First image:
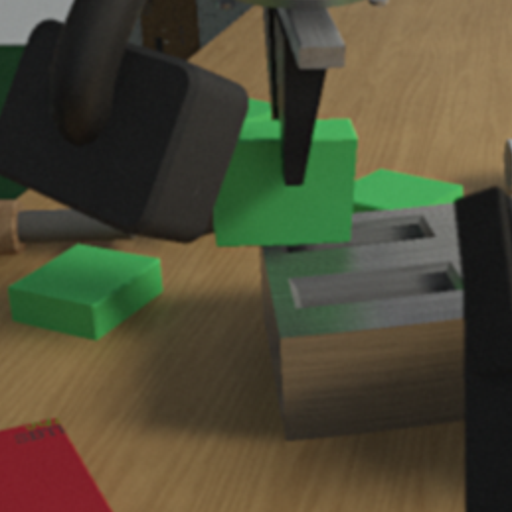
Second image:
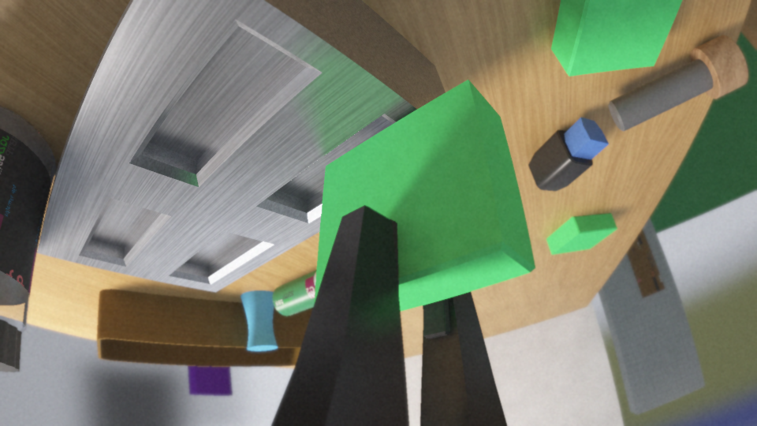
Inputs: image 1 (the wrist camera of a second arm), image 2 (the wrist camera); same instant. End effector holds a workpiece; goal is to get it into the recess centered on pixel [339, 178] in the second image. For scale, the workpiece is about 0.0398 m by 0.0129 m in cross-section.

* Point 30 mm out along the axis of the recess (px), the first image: (351, 140)
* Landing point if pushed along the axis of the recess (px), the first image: (281, 242)
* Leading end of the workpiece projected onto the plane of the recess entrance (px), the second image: (405, 130)
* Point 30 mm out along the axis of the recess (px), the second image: (355, 291)
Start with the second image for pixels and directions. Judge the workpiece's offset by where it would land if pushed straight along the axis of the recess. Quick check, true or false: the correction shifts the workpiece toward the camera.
False
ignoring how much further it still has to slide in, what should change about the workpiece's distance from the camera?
make it farther
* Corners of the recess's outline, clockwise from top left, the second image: (266, 205), (383, 122), (422, 148), (307, 219)
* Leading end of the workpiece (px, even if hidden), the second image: (407, 139)
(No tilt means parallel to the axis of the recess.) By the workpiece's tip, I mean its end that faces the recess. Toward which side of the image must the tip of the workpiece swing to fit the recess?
Left
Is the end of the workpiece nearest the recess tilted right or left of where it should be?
right
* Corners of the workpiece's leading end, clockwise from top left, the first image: (216, 227), (340, 223), (346, 242), (218, 247)
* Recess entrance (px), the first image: (355, 233)
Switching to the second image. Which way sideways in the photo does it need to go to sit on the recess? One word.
left
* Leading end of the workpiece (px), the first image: (281, 235)
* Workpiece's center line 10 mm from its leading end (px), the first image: (282, 206)
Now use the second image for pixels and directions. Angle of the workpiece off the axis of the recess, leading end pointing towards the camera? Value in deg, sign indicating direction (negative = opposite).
-5
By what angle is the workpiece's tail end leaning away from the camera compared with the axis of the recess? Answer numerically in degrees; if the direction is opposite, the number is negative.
-5
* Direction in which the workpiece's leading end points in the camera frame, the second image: [0.00, -0.85, 0.53]
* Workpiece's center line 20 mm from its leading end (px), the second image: (412, 216)
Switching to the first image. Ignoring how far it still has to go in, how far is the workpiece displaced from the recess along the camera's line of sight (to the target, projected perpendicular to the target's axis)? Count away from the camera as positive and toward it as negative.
-3.9 mm
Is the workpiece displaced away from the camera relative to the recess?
No
